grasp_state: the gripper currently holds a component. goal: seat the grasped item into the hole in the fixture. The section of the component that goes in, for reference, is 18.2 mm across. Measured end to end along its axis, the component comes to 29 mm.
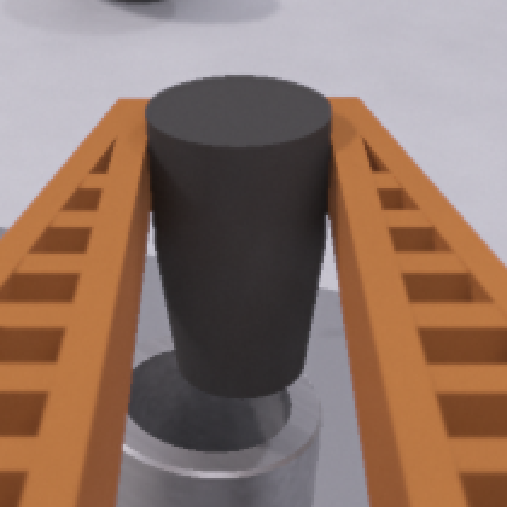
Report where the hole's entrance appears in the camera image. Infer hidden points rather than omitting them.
(206, 396)
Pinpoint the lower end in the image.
(241, 360)
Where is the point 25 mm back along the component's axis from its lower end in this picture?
(238, 142)
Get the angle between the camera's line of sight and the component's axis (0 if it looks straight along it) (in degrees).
57°
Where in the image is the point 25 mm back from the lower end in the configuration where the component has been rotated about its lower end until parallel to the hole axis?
(261, 143)
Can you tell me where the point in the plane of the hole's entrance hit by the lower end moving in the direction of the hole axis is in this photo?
(237, 400)
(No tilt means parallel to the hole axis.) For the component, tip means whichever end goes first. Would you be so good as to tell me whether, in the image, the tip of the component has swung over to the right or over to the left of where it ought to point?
It has swung 5° over to the right.
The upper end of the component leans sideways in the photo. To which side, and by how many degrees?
Left, 5°
